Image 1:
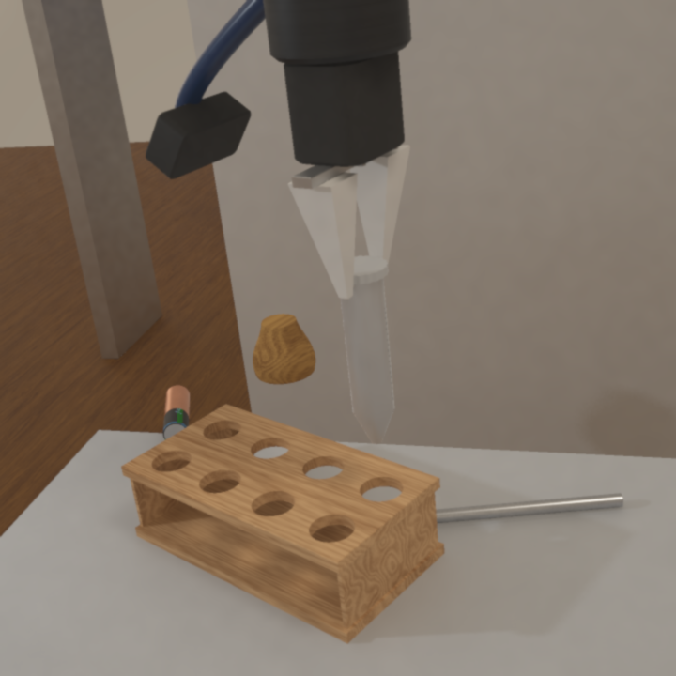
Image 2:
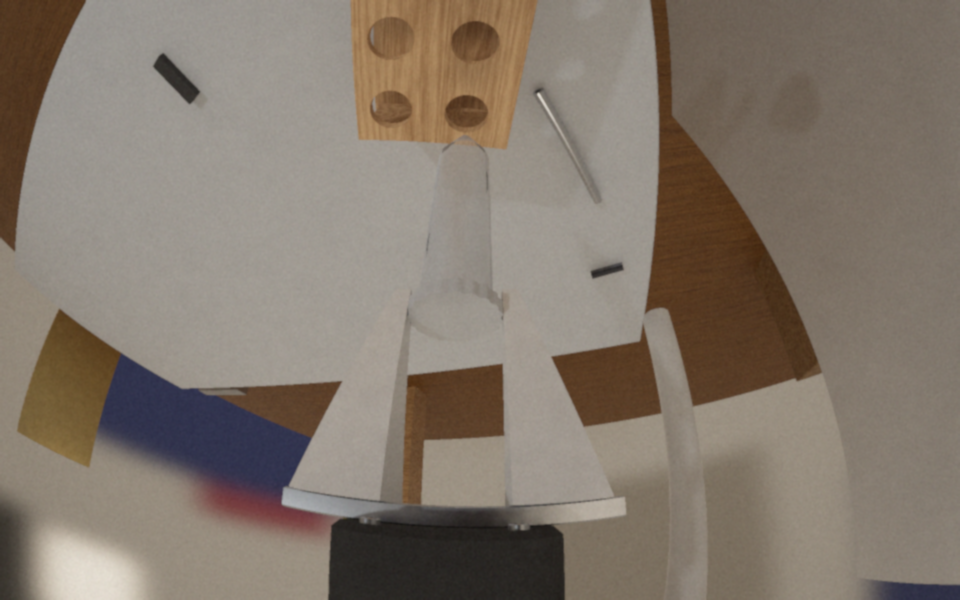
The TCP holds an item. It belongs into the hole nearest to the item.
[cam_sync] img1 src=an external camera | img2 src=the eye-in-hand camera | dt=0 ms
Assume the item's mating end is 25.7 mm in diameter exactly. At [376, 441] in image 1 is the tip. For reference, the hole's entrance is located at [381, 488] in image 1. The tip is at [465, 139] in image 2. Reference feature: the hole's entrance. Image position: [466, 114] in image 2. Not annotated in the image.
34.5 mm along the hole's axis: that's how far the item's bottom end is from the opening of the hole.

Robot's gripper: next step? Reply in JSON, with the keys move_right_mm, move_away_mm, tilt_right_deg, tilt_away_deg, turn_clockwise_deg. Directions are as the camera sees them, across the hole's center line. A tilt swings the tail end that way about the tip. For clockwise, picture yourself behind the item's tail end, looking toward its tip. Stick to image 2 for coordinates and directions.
{"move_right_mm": -0.2, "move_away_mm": 0.2, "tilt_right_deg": 0, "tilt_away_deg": 0, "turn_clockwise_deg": 0}
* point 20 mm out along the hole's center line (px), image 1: [378, 461]
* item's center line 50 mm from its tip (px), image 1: [369, 369]
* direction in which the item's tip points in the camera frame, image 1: [0.10, 0.90, 0.42]
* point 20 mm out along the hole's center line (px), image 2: [465, 128]
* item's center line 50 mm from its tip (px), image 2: [461, 193]
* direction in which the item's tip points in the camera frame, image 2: [0.00, -0.82, 0.57]
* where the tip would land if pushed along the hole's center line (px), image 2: [466, 114]
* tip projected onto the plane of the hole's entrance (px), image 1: [381, 488]
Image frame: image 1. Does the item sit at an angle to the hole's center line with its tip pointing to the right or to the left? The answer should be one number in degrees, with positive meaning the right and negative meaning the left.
0
